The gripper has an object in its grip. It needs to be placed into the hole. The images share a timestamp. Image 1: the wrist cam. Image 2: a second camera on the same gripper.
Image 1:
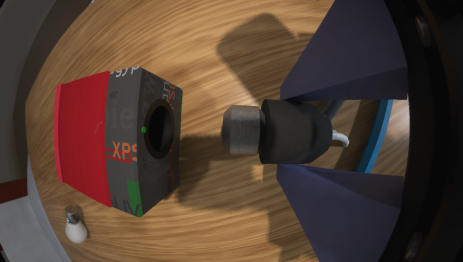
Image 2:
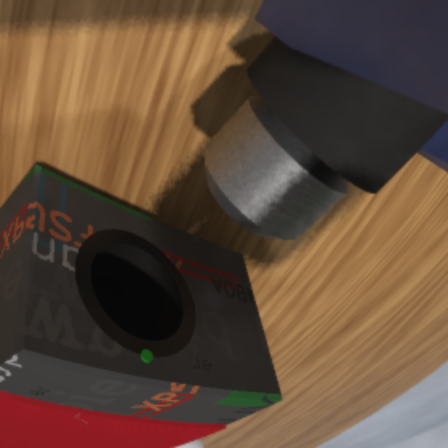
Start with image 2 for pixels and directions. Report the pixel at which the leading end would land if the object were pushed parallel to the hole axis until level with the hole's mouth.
(134, 288)
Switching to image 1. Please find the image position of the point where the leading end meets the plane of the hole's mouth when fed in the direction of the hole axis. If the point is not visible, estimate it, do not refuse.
(161, 126)
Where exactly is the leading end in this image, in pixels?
(223, 129)
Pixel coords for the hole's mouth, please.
(161, 129)
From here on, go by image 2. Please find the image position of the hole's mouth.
(139, 290)
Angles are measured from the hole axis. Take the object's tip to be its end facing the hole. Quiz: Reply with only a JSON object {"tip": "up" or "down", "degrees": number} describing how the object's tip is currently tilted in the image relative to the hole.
{"tip": "down", "degrees": 3.8}
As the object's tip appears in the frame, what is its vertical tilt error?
Tip tilted down
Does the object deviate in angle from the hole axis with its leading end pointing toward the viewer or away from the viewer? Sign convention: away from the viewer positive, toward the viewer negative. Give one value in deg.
-3.4
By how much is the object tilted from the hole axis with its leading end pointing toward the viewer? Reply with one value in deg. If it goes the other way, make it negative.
3.4
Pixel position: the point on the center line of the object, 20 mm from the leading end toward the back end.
(347, 93)
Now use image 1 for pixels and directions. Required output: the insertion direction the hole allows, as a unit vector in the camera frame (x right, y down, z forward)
[-0.99, -0.05, 0.12]
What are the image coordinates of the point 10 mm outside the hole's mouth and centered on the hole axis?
(184, 130)
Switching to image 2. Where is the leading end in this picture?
(241, 201)
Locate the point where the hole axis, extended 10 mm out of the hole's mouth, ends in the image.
(178, 260)
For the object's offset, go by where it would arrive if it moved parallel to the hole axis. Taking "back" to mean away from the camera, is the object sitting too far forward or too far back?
too far forward
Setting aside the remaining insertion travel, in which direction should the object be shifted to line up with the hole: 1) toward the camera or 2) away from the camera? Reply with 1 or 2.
2
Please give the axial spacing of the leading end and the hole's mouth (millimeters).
24.7 mm
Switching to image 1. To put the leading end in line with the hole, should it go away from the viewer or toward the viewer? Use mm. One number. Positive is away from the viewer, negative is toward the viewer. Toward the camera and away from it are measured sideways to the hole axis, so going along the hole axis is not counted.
0.0
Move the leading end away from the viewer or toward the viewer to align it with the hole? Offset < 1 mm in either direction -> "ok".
ok
